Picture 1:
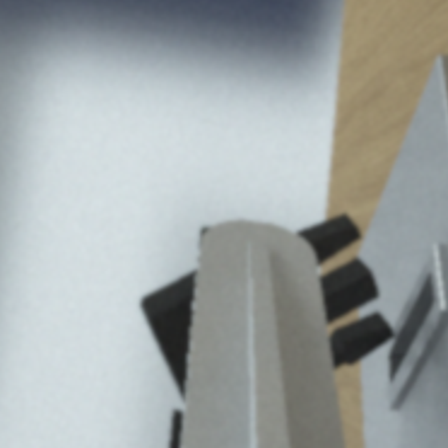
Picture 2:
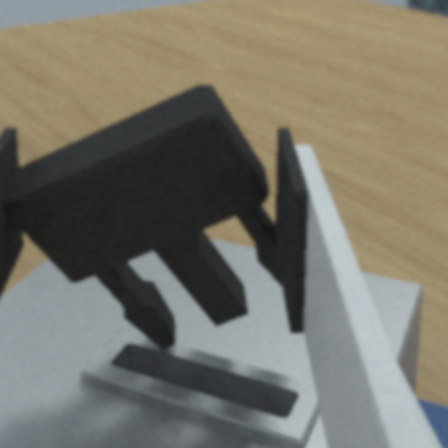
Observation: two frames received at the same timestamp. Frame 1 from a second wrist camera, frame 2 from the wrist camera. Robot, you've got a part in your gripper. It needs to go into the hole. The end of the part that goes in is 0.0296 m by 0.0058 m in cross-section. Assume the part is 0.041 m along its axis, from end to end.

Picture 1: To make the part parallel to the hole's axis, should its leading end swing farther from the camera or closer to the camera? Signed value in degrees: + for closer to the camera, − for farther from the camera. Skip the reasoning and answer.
1

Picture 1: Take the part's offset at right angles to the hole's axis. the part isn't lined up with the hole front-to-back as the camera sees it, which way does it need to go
forward, toward the camera

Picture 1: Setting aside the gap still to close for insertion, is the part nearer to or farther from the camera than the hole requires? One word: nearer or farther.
farther

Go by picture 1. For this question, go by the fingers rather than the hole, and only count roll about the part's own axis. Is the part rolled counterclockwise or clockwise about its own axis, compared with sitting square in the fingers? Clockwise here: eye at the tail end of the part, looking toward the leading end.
Counterclockwise

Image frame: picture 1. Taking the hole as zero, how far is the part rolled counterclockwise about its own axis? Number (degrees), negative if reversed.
24

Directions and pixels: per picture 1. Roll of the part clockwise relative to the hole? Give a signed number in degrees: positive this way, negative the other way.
-24

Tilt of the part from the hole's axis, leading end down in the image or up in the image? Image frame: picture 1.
Up

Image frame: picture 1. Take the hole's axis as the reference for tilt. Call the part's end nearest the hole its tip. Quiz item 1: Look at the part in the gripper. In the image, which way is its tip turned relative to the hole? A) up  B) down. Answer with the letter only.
A
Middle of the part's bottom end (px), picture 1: (370, 275)
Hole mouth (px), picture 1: (409, 330)
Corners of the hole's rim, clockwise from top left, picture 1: (431, 269), (435, 302), (390, 385), (387, 354)
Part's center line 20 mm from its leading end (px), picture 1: (275, 326)
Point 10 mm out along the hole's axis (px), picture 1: (355, 323)
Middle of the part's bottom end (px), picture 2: (231, 307)
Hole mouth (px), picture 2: (201, 378)
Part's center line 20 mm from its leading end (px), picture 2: (174, 233)
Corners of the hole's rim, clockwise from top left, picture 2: (127, 341), (300, 392), (287, 420), (108, 364)
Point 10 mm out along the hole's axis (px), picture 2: (201, 321)
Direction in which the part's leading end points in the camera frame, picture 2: [0.45, 0.73, 0.51]
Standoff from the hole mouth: 7 mm
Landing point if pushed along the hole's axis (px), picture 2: (231, 344)
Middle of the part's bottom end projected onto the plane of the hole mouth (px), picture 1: (406, 280)
